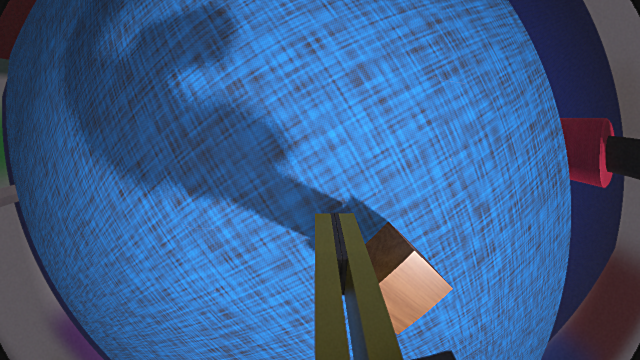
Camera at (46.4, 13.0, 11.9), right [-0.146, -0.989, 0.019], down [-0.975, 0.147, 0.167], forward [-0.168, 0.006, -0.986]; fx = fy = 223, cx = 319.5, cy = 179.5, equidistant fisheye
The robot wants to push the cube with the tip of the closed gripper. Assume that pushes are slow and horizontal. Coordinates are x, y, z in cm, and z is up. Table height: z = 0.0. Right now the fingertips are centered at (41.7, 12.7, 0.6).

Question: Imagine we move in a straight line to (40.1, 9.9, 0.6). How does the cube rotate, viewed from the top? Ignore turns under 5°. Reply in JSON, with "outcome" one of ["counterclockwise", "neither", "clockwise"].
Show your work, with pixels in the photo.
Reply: The push goes from (333, 228) to (384, 245).
In the photo, it goes mostly right.
The center of mass is at (394, 277). Projected to the push's height, it's at (388, 266).
The push's line passes above the center of mass.
Pushing right, above the center of mass, turns it clockwise.
Answer: {"outcome": "clockwise"}
